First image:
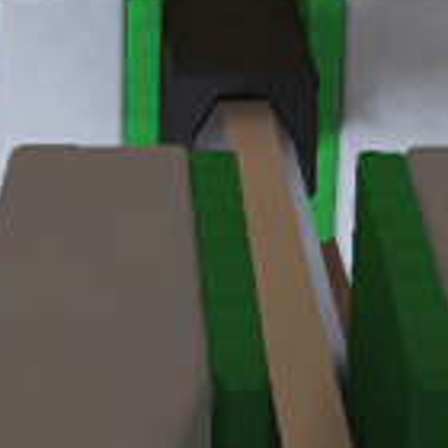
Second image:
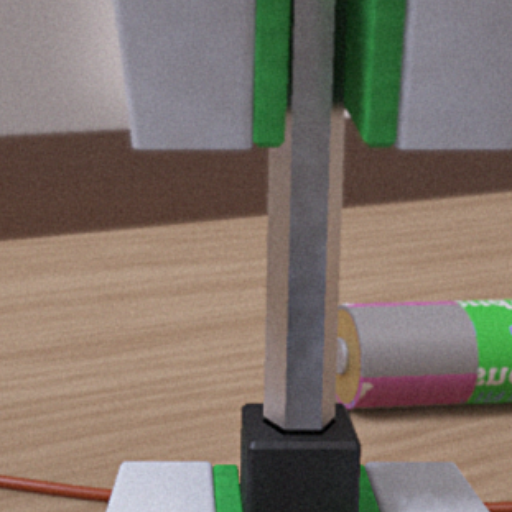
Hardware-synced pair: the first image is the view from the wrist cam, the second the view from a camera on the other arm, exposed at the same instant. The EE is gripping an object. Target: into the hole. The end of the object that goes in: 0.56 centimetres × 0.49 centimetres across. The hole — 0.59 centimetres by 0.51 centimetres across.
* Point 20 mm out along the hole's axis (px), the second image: [305, 175]
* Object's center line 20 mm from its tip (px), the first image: [277, 309]
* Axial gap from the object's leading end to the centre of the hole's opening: 0 mm
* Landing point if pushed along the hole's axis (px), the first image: [242, 137]
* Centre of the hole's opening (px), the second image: [299, 421]
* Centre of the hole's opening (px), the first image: [242, 137]
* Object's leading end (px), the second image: [299, 419]
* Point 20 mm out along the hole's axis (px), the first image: [277, 307]
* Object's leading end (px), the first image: [242, 138]
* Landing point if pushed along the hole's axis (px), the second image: [299, 421]
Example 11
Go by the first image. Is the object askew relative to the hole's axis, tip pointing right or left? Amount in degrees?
0°
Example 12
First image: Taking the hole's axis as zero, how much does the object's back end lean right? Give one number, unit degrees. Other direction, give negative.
0
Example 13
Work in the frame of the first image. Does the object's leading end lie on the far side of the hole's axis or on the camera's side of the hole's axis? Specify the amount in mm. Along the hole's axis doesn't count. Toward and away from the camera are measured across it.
0 mm
